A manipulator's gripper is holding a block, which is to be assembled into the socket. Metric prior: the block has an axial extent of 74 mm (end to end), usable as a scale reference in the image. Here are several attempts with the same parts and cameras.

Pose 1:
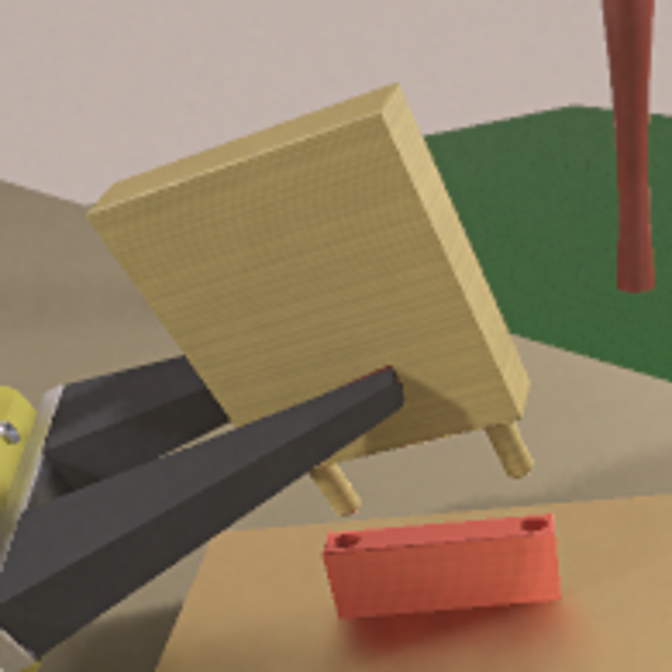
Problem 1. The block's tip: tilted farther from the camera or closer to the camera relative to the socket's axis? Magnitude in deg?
6° farther
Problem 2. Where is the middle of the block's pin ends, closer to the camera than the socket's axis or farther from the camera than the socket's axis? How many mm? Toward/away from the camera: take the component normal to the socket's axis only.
0.0 mm
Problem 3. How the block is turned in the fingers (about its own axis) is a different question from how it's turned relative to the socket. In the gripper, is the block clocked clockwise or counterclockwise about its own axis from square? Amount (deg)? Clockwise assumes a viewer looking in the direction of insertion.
20° clockwise
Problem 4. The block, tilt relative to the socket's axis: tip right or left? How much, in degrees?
18° right
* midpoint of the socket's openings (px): (440, 532)

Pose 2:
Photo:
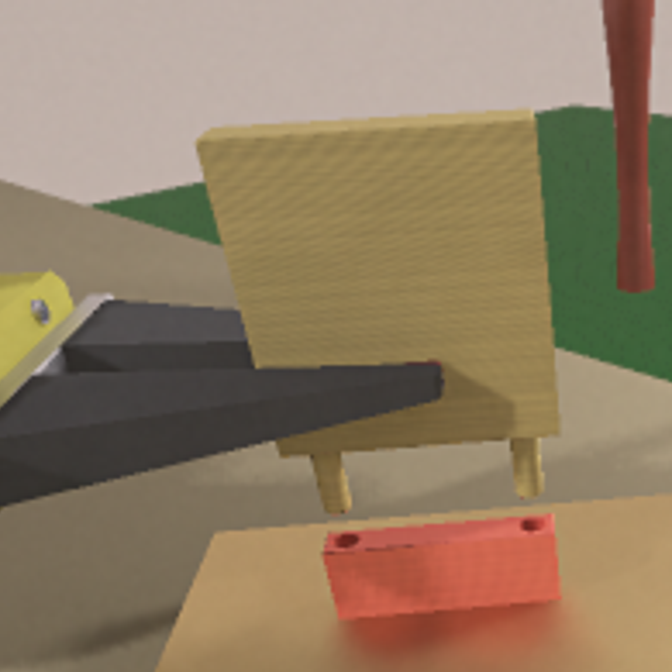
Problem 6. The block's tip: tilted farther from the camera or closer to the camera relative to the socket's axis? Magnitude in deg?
0°
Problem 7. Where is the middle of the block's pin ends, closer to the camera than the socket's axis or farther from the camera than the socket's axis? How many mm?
0.0 mm
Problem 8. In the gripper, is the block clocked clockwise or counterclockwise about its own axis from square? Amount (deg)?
0°
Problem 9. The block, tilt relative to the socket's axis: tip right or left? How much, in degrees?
0°
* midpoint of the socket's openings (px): (440, 532)

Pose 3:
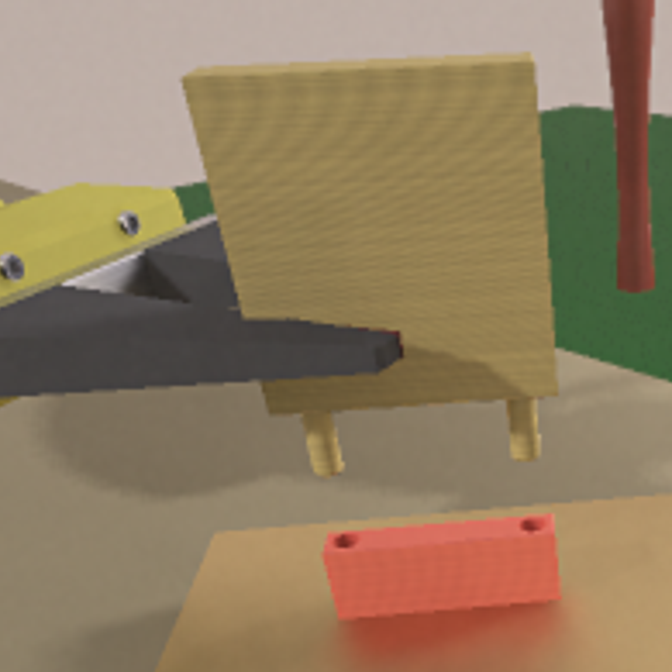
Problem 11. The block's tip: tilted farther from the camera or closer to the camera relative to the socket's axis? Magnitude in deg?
0°
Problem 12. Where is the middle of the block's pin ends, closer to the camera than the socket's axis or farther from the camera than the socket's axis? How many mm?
0.1 mm closer
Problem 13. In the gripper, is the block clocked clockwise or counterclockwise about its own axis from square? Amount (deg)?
25° counterclockwise
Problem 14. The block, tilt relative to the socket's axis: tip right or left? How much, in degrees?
0°
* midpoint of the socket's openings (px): (440, 532)

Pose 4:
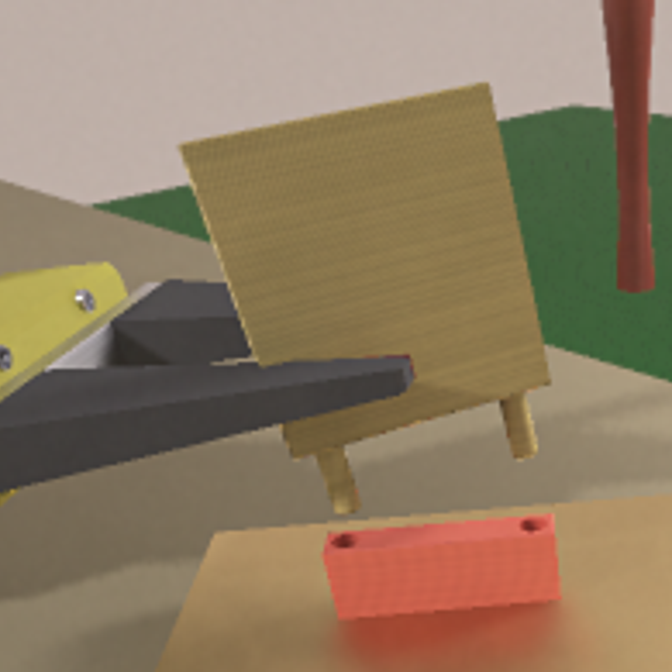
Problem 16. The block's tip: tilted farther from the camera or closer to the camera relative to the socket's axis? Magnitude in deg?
7° closer
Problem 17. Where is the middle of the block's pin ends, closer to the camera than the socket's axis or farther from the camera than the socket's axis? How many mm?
7.1 mm farther
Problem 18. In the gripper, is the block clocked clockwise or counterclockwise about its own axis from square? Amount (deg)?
30° counterclockwise
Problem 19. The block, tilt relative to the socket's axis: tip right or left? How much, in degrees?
6° right
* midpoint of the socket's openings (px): (440, 532)

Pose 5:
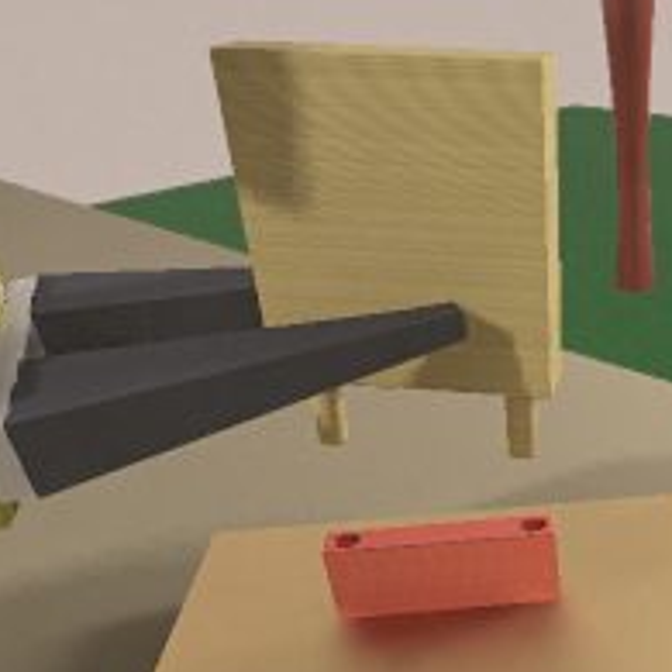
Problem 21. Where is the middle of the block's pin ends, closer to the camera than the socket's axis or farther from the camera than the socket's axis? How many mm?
4.8 mm farther
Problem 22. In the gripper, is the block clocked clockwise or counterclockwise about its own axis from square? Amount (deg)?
29° clockwise
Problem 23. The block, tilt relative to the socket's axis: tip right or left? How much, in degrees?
3° left
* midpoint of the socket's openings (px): (440, 532)

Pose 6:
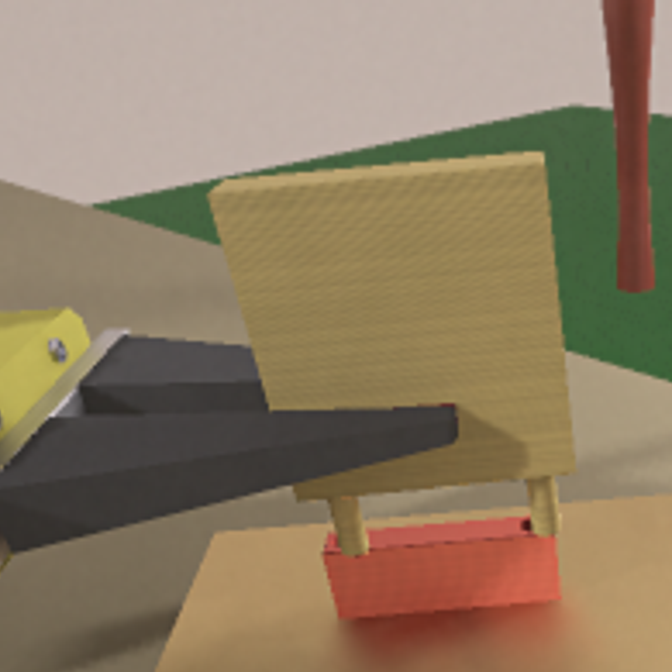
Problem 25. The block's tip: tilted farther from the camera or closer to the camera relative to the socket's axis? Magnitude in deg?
2° closer
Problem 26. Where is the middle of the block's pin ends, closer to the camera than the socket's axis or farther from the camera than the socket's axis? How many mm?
6.9 mm closer
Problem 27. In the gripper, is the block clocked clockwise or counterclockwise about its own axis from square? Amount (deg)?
0°
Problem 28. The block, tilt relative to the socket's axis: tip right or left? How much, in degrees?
1° right
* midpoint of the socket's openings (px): (440, 532)

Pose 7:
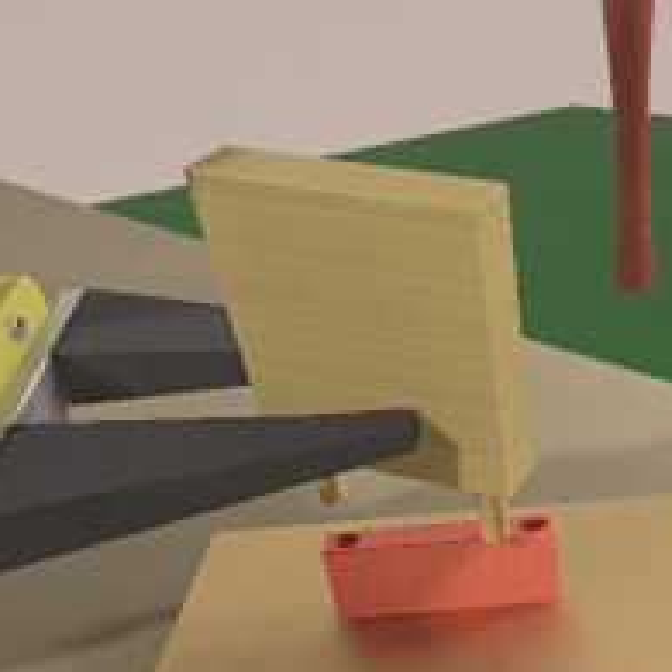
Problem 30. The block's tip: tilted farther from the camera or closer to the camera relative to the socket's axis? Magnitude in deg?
9° farther
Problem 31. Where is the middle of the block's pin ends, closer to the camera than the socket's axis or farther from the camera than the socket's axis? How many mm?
5.6 mm farther
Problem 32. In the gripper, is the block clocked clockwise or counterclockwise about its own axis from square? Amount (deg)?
27° clockwise
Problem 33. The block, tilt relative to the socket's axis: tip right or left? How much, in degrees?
1° right
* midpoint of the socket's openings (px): (440, 532)

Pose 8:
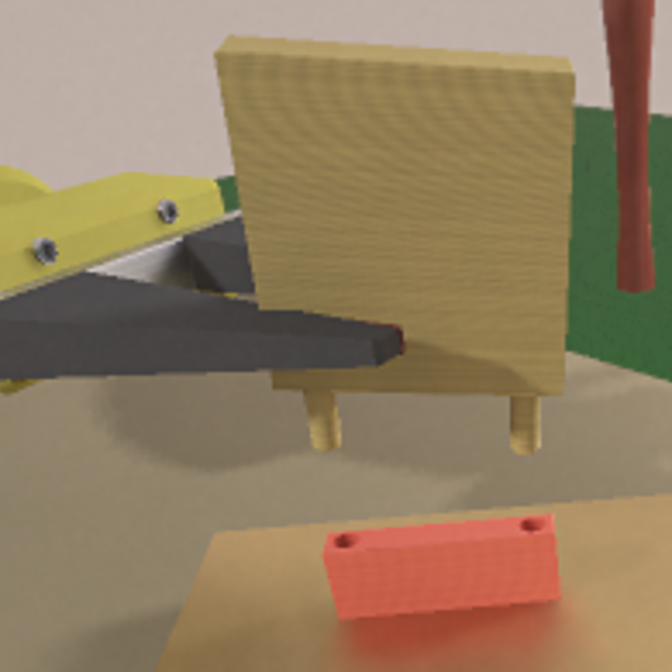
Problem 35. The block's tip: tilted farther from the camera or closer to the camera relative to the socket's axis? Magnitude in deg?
6° farther
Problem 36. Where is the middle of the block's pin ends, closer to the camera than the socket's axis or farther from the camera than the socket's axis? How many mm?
3.8 mm farther
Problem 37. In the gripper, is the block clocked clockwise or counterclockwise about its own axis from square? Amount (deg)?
30° counterclockwise
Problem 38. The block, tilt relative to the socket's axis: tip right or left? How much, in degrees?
5° left
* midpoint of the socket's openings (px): (440, 532)
